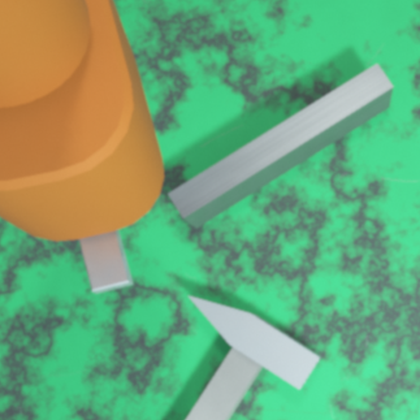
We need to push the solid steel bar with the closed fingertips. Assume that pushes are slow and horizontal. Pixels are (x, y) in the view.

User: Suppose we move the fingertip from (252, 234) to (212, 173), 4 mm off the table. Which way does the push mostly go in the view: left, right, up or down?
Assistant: up

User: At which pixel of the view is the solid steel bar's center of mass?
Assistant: (284, 148)

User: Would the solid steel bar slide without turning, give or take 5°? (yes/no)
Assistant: no
